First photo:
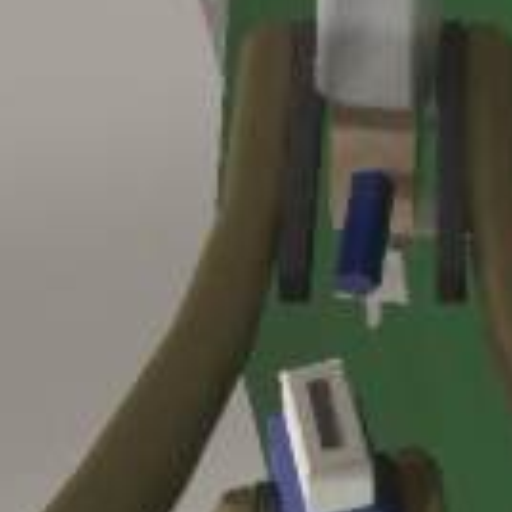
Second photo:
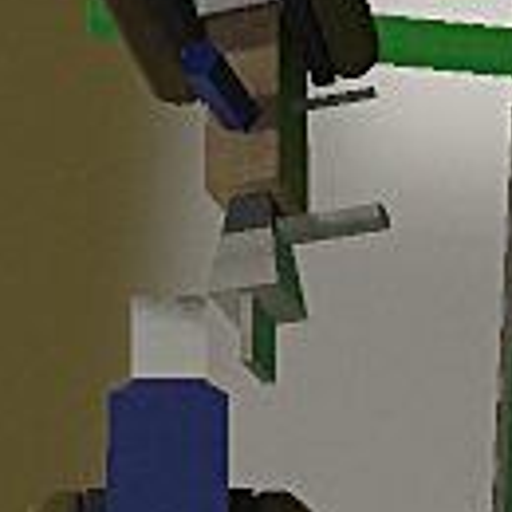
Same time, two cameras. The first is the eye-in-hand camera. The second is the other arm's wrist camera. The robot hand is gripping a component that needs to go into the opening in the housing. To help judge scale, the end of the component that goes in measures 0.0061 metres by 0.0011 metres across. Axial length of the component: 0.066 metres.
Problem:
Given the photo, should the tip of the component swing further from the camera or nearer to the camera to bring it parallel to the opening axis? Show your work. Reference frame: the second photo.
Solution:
Tip at (258, 372)
30 mm back along its center line: (257, 54)
If it were straight, that would be at (255, 63)
The difference has a component of 8.7 px nearer to the camera
At about 6.6 px/mm, that's 8.7 / 6.6 = 1.3 mm
Its tail end leans asin(1.3 / 30) = 2° that way, so its tip points further from the camera
So: Nearer

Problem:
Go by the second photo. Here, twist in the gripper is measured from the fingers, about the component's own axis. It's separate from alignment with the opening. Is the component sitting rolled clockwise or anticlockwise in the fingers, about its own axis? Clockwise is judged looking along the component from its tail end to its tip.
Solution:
Clockwise

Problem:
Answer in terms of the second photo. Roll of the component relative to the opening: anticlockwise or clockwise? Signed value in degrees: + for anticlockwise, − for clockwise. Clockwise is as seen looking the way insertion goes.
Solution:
-21

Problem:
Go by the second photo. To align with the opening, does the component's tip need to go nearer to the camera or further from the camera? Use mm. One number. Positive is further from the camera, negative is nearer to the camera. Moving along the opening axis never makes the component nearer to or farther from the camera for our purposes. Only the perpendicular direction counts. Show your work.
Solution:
The second photo: tip at (258, 372), opening at (171, 322)
The first photo: tip at (377, 298), opening at (325, 413)
Let g be the gap along the axis, d the offset away from the second photo's camera, and s the offset to the right in the second photo
s ≈ 6.9 mm
In the second photo it looks -4.0 mm out along the axis: 0.9 g - 0.43 d + 0.01 s = -4.0
In the first photo it looks 9.4 mm out along the axis: 0.54 g + 0.83 d + 0.14 s = 9.4
Solving: g = 0.3 mm, d = 10.0 mm
So: -10.0

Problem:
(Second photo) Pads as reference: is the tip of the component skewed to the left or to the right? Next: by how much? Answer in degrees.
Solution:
1 degree left

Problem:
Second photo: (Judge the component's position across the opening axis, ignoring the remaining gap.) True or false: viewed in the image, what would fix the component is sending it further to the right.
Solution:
False

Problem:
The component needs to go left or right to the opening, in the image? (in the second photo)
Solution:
Left

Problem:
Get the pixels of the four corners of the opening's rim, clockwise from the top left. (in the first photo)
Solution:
(305, 381), (327, 376), (346, 446), (322, 451)

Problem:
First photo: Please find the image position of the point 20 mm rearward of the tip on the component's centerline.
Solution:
(378, 154)

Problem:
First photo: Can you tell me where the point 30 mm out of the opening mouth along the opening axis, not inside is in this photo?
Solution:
(310, 175)

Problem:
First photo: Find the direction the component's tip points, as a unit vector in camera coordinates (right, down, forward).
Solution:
[-0.05, 0.72, 0.70]

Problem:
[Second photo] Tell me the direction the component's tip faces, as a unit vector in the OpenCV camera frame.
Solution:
[-0.01, 0.95, -0.30]

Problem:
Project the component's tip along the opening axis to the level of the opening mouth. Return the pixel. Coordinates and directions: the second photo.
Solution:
(258, 375)

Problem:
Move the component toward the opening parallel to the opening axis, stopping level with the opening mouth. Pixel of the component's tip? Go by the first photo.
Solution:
(377, 300)

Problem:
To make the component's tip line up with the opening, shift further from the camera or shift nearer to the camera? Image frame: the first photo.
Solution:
Nearer

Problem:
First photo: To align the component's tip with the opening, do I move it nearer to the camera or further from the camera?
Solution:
Nearer
